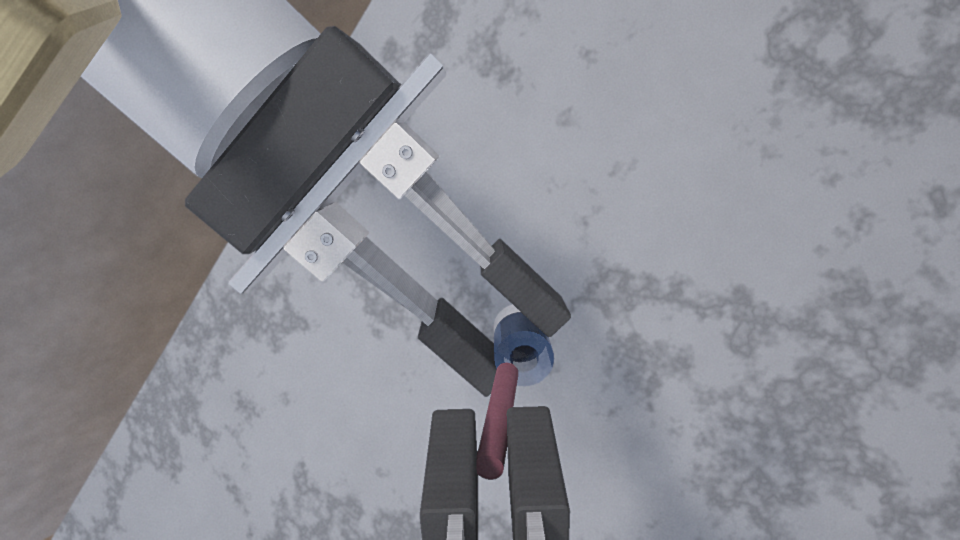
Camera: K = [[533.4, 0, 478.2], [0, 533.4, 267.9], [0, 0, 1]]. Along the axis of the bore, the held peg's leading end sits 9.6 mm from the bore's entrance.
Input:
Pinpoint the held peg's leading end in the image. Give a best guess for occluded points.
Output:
(507, 372)

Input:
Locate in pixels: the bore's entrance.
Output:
(524, 359)

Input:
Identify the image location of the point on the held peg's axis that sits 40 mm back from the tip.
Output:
(491, 453)

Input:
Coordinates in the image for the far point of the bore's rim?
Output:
(526, 372)

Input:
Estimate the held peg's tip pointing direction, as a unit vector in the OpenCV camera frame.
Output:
[0.15, -0.33, 0.93]

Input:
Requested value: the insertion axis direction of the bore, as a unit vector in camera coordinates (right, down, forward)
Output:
[0.01, -0.25, 0.97]

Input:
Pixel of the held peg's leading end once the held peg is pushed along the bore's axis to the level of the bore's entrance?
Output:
(506, 360)

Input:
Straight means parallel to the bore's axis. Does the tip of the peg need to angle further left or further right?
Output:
Further left

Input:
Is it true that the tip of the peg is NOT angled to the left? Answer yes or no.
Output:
yes

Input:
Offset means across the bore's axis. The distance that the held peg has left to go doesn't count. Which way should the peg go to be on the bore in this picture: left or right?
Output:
right

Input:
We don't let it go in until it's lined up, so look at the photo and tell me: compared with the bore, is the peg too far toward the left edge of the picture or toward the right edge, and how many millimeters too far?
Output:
Toward the left edge, 6.2 mm

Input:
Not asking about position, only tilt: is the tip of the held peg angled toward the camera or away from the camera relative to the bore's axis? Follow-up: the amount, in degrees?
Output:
toward, 4°

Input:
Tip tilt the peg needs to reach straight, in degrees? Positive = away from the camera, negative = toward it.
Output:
+4°
